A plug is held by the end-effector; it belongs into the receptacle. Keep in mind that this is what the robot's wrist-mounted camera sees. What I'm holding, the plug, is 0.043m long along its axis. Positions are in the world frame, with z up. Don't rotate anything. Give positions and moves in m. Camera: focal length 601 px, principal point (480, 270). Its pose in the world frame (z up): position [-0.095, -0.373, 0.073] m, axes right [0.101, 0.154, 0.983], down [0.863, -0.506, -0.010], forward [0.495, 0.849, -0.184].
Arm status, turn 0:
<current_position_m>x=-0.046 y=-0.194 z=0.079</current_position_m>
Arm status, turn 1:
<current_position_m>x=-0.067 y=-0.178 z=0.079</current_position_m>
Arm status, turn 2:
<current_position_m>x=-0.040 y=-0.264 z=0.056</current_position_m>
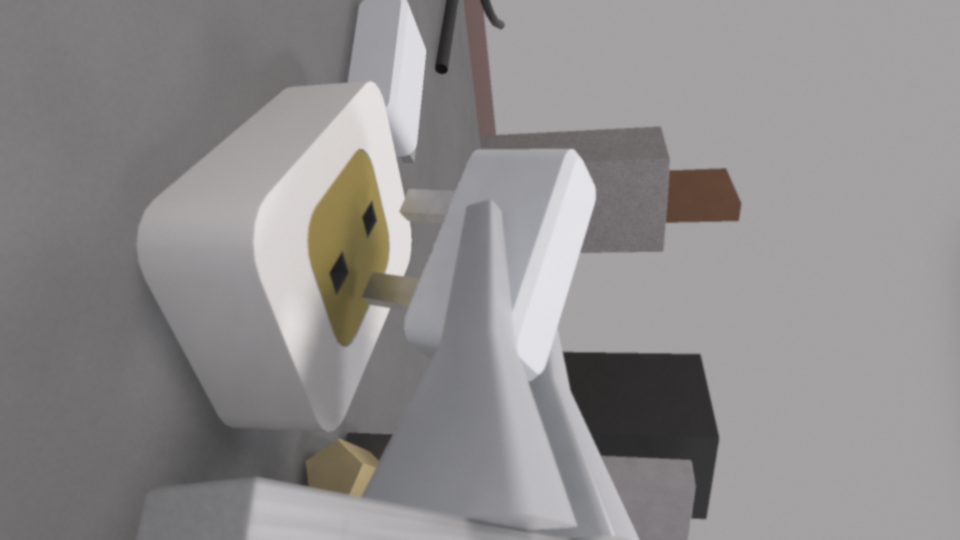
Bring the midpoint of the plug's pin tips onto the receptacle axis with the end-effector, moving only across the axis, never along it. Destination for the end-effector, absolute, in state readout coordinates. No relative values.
x=-0.042 y=-0.267 z=0.056
